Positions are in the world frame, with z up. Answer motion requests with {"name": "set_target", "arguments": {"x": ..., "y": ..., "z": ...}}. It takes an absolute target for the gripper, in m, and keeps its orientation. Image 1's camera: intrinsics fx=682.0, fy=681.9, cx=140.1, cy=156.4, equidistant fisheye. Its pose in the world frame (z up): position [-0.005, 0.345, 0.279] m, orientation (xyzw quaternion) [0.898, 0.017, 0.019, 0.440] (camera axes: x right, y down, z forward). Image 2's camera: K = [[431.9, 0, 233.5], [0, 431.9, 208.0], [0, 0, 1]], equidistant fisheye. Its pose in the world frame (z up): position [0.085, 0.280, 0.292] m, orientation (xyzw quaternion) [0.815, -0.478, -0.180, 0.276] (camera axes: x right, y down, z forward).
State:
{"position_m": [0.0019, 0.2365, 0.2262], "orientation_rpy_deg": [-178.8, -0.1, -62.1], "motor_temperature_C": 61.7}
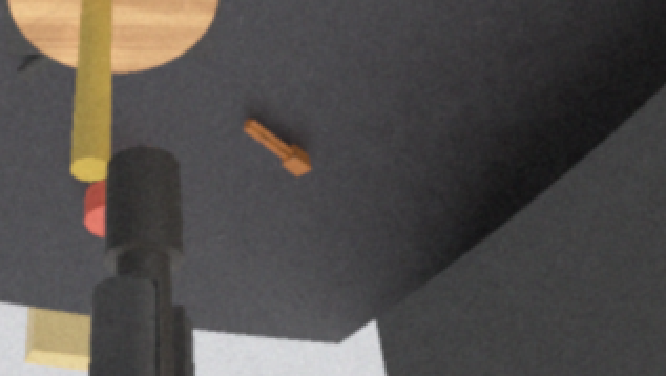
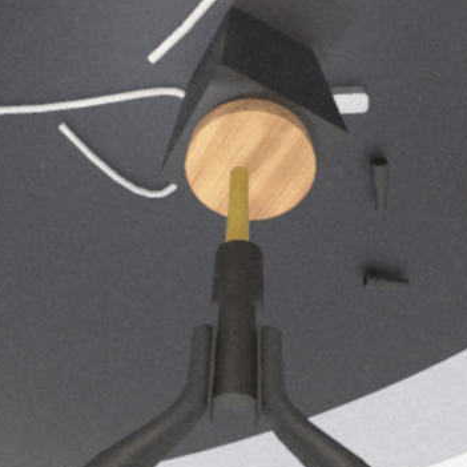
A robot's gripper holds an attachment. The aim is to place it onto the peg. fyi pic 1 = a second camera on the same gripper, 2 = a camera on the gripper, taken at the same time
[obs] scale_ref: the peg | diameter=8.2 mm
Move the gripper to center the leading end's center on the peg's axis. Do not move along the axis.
{"name": "set_target", "arguments": {"x": -0.0087, "y": 0.2319, "z": 0.2262}}

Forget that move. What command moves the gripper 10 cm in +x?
{"name": "set_target", "arguments": {"x": 0.1019, "y": 0.2365, "z": 0.2262}}
